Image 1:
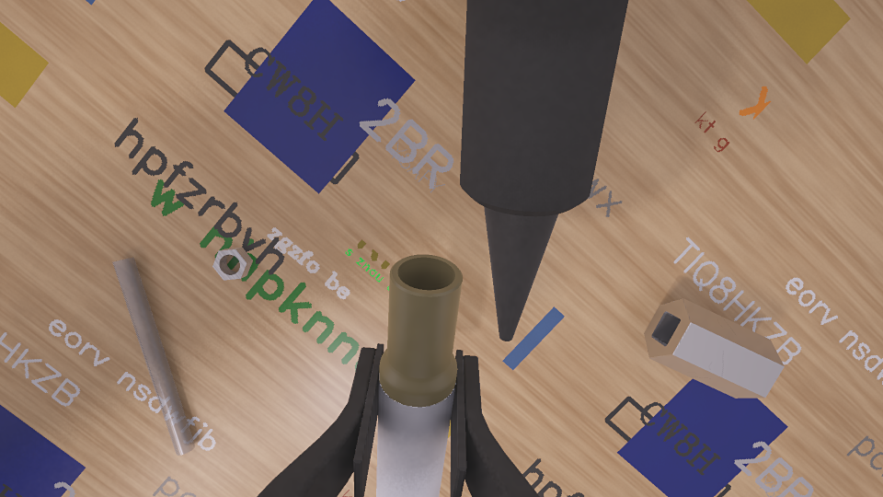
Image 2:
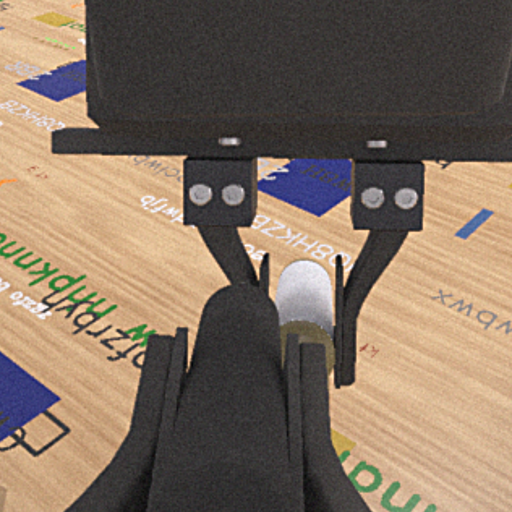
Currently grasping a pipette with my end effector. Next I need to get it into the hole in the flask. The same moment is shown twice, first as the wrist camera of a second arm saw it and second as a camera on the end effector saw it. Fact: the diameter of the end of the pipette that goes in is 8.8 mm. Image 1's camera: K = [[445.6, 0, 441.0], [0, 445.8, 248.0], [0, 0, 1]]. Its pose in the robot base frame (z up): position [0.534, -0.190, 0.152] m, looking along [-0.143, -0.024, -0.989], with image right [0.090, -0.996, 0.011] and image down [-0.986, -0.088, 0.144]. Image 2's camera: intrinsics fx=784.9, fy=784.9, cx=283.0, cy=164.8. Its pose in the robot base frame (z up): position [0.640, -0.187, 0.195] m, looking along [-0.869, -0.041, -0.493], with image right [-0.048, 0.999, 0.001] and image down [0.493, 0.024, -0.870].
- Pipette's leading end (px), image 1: [506, 337]
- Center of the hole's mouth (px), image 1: [426, 272]
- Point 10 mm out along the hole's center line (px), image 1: [430, 227]
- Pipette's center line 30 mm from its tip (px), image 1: [533, 101]
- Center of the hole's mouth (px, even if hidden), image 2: [297, 399]
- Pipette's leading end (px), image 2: [243, 286]
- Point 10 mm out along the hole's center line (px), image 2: [295, 419]
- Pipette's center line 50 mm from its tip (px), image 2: [234, 389]
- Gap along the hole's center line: 9.8 mm
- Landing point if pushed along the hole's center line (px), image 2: [247, 274]
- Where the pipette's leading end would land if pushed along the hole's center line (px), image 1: [494, 388]
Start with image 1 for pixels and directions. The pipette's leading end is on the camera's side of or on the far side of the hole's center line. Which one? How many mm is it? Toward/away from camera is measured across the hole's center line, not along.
Camera's side, 26.4 mm
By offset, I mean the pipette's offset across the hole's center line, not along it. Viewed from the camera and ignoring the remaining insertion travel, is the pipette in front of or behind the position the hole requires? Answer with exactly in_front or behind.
in_front
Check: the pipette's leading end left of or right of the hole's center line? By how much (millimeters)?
Right, 13.7 mm
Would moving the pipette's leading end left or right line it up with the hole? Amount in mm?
Left, 13.7 mm
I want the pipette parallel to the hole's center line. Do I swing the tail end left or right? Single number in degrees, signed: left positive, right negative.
-4
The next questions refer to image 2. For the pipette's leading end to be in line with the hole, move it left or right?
Right
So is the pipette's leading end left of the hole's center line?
Yes
